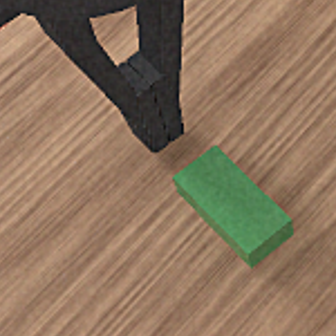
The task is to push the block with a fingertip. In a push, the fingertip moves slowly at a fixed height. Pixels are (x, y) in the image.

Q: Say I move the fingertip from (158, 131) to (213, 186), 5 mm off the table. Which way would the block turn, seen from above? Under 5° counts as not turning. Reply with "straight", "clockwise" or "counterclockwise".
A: straight
